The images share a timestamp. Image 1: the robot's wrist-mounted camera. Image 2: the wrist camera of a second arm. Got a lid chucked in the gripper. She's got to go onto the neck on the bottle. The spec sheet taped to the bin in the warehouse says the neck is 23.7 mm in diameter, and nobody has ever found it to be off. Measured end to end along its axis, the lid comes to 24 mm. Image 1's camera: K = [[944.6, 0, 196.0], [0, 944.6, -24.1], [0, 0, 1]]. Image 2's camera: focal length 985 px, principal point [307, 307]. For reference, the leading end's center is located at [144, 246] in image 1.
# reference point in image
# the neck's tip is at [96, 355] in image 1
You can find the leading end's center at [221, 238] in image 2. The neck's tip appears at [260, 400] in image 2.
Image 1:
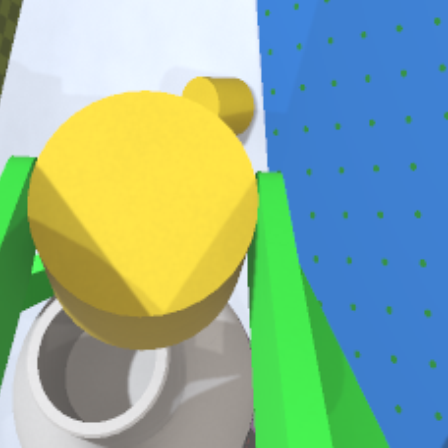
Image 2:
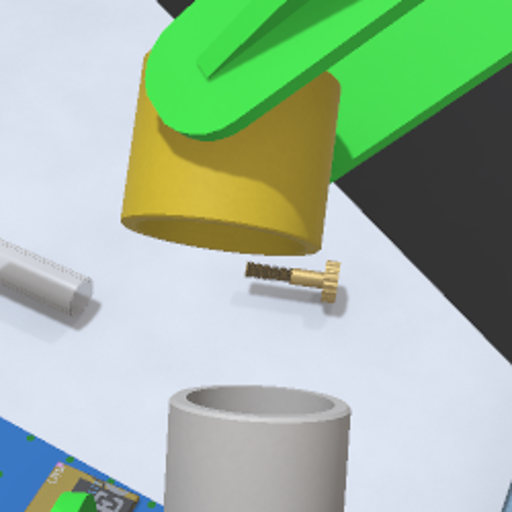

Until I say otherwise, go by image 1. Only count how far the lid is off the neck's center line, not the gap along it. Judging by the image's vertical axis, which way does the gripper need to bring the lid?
Down

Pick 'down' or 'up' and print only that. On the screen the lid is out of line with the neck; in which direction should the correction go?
down

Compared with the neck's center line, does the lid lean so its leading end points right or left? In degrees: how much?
Left, 10 deg

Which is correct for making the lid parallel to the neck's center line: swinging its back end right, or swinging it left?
Left
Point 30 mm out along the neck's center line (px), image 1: [44, 317]
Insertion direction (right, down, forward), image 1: [0.14, 0.51, 0.85]
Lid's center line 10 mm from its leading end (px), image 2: [230, 169]
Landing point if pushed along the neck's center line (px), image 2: [213, 378]
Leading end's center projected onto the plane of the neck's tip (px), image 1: [167, 279]

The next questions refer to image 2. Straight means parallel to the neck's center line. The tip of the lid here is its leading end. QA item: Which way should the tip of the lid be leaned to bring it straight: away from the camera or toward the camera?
The tip should be leaned 10° away from the camera.

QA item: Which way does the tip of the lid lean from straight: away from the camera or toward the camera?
The tip leans 10° toward the camera.

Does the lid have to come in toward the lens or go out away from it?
in

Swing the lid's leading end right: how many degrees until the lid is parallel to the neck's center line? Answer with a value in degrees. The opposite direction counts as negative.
4
